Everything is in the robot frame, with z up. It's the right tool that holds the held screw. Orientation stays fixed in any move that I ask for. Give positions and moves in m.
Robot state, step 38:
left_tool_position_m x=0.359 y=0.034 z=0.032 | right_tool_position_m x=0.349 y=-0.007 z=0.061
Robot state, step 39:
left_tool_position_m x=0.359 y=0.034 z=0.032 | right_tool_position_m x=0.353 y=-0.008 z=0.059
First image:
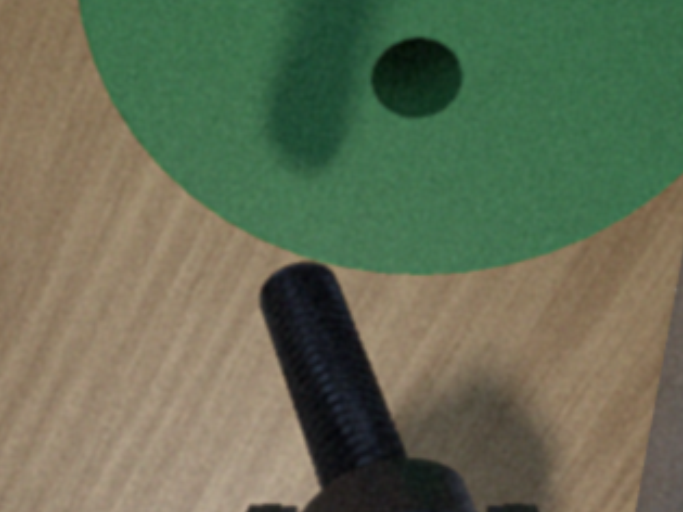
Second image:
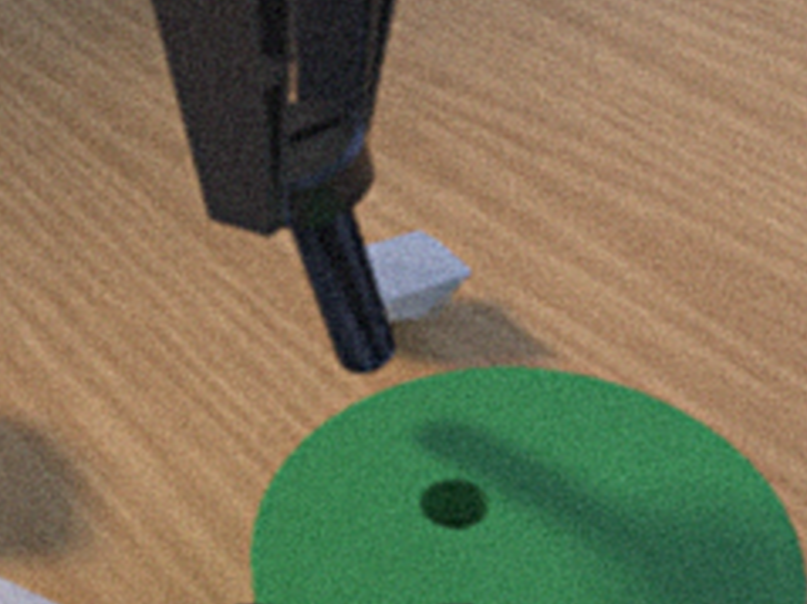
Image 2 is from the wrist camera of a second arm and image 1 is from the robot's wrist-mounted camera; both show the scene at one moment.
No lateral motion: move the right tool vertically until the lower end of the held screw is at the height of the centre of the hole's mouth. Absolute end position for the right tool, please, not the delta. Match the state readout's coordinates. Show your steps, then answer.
Now at x=0.353 y=-0.008 z=0.059
Move by x=0.000 y=0.000 z=-0.009
x: 0.353 + 0.000 = 0.353
y: -0.008 + 0.000 = -0.008
z: 0.059 - 0.009 = 0.050
Answer: x=0.353 y=-0.008 z=0.050
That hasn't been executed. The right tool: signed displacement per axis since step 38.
x=0.004 y=-0.001 z=-0.002
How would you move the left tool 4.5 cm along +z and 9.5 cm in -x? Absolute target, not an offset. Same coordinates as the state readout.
x=0.264 y=0.034 z=0.077
